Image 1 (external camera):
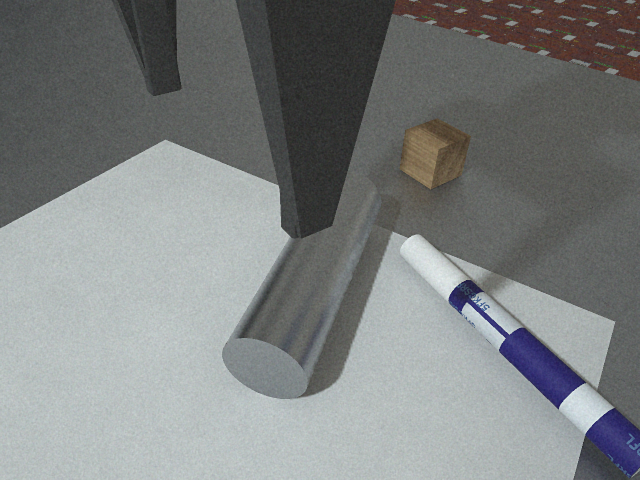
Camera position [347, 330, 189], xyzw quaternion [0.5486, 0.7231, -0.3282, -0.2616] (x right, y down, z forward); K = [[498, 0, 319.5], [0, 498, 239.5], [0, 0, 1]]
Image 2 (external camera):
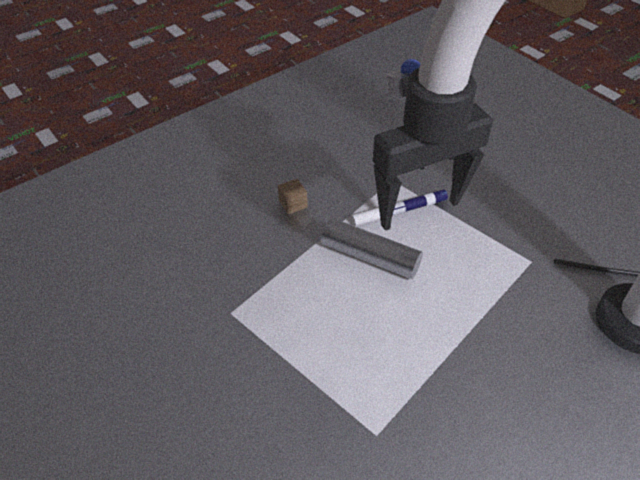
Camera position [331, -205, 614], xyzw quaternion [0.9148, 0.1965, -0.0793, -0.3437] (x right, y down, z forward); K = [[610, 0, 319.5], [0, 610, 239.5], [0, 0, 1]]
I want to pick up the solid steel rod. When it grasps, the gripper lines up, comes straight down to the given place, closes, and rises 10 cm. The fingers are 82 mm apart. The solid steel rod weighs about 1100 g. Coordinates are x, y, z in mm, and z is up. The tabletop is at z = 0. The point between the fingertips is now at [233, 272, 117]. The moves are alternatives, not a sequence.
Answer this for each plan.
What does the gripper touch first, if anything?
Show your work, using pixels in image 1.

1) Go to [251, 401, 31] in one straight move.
Path of the gripper's tip: [221, 145] to [602, 470]
Height above the table: 117 mm to 31 mm
Nothing is in the way.
Answer: Nothing

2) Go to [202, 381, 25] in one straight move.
Path of the gripper's tip: [221, 145] to [525, 348]
Height above the table: 117 mm to 25 mm
Nothing is in the way.
Answer: Nothing
